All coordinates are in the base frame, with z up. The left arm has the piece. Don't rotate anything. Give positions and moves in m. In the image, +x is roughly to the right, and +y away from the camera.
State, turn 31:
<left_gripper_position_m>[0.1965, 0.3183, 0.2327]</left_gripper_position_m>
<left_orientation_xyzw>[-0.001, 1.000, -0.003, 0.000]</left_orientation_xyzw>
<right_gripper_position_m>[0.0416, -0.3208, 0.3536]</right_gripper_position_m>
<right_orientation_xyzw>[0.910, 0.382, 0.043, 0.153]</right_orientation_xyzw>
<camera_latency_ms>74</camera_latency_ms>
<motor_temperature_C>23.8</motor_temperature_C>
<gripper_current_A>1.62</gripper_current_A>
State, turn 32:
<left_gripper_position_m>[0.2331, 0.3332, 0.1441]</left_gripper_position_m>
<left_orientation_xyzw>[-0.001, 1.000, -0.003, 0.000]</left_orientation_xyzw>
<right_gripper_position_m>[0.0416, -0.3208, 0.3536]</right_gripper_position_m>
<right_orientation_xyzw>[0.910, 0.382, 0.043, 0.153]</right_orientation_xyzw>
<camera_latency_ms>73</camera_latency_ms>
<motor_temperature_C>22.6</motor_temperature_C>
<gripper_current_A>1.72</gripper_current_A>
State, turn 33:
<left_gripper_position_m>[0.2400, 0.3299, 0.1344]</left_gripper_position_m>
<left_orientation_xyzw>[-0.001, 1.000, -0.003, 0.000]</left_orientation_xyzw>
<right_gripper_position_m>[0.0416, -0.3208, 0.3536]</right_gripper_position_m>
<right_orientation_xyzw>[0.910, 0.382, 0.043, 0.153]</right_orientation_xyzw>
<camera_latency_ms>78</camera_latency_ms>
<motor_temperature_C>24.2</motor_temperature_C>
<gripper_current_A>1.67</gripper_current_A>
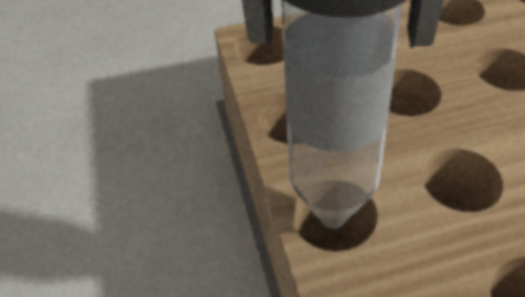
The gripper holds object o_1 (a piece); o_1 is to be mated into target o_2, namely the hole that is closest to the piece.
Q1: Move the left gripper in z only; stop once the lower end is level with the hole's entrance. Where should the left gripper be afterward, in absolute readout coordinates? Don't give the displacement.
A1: [0.2400, 0.3299, 0.1330]

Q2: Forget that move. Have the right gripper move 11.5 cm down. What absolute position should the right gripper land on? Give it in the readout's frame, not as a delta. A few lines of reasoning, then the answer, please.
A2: Now at [0.0416, -0.3208, 0.3536]
Move by [0.0000, 0.0000, -0.1150]
x: 0.0416 + 0.0000 = 0.0416
y: -0.3208 + 0.0000 = -0.3208
z: 0.3536 - 0.1150 = 0.2386
Answer: [0.0416, -0.3208, 0.2386]

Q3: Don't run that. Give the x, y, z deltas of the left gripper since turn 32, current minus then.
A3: [0.0069, -0.0033, -0.0097]
